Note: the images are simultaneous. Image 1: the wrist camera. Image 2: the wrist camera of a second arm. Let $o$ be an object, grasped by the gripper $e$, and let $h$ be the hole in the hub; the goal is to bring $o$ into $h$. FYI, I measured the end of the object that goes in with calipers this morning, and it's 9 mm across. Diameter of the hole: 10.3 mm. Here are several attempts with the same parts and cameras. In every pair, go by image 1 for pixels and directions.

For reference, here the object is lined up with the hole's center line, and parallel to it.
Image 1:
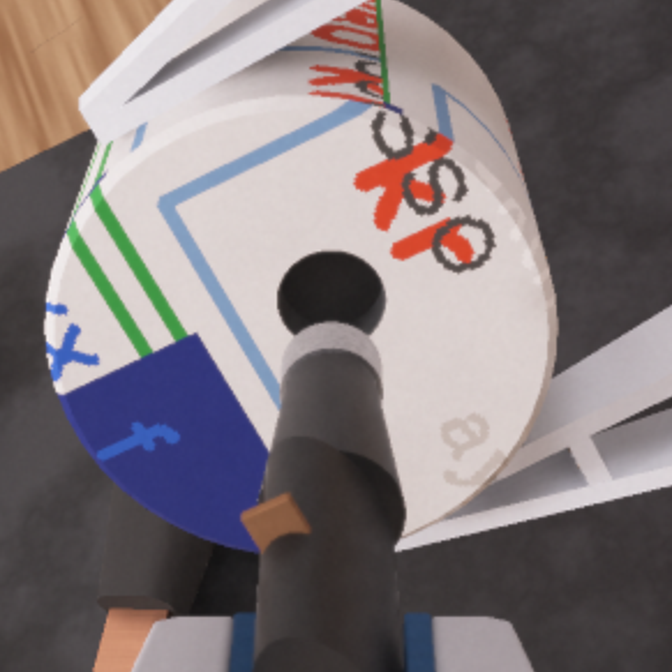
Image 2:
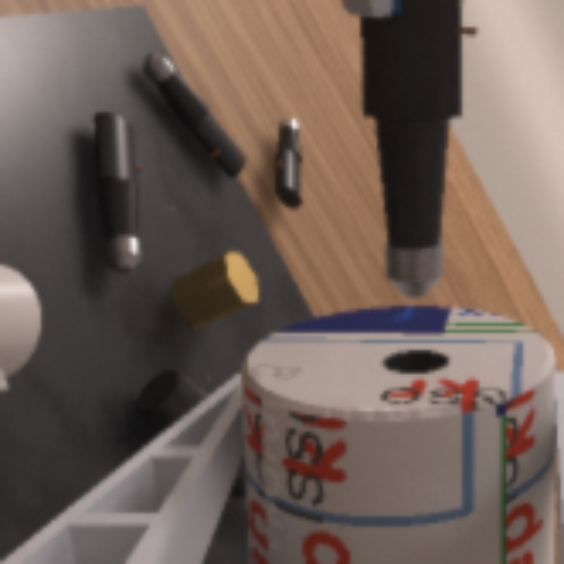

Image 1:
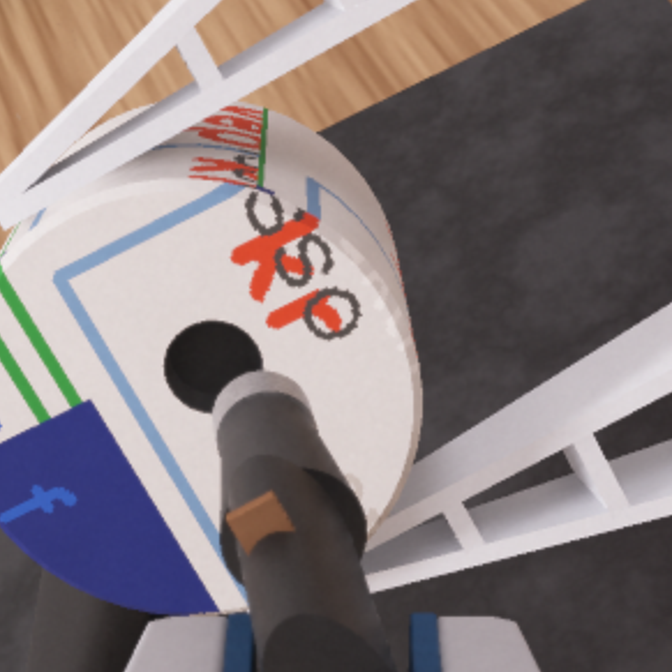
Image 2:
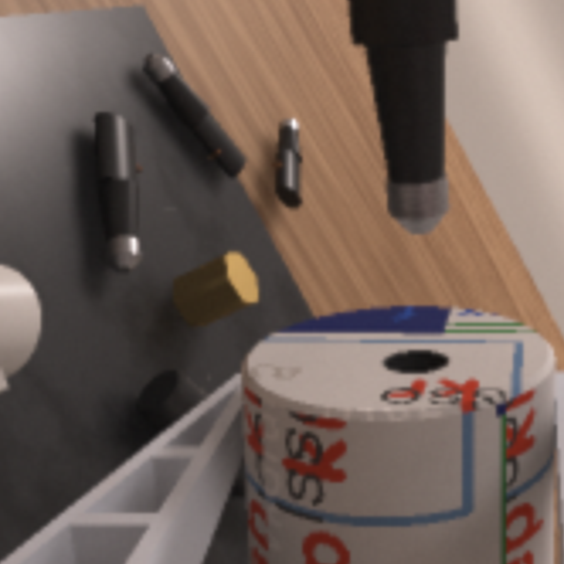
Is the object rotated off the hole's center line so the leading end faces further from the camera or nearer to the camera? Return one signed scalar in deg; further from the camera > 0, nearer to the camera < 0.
+1
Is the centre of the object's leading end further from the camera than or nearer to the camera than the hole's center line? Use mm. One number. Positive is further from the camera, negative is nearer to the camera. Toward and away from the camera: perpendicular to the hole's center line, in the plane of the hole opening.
-5
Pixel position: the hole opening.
(213, 367)
